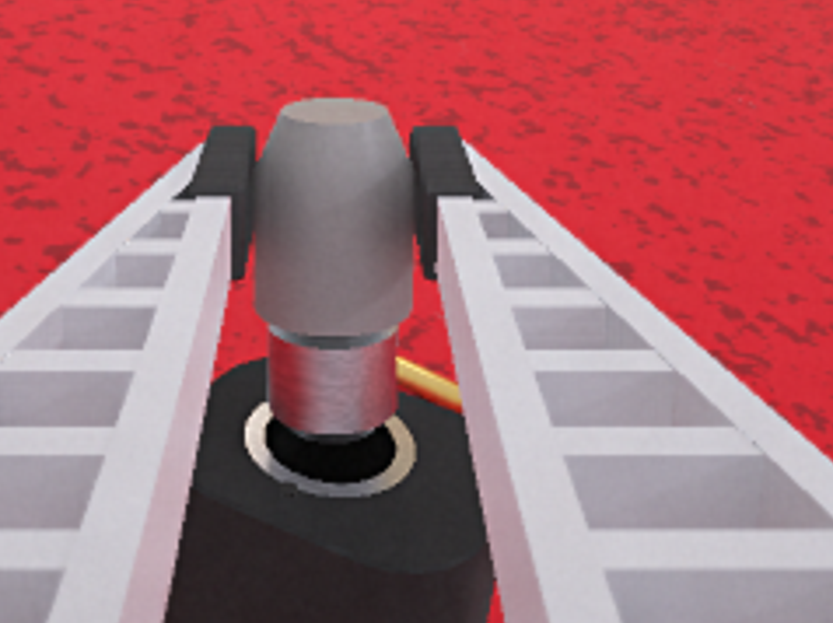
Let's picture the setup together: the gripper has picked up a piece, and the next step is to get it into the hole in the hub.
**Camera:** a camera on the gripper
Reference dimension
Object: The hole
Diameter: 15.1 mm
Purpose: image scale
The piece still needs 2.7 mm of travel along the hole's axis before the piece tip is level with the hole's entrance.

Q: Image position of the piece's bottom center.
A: (332, 420)
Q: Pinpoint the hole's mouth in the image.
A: (330, 440)
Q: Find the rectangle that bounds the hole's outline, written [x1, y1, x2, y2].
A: [264, 400, 396, 484]
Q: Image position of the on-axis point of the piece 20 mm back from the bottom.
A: (333, 251)
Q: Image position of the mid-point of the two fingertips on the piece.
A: (334, 165)
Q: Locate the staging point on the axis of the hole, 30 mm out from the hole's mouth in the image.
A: (365, 201)
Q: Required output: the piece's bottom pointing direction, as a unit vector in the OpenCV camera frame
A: [-0.01, 0.98, 0.21]
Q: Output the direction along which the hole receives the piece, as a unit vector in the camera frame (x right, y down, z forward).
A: [-0.13, 0.93, 0.33]
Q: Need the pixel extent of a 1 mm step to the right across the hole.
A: 8.9
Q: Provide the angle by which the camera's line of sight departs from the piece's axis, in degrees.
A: 62
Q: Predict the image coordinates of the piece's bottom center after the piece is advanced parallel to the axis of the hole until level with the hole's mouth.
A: (329, 440)
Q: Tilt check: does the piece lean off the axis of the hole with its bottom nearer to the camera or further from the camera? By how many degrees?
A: 7° nearer
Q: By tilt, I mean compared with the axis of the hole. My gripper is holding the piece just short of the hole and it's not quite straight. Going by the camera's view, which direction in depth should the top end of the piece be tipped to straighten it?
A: Toward the camera
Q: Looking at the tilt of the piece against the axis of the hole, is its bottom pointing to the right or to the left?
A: Right
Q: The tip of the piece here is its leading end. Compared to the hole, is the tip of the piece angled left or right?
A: Right.
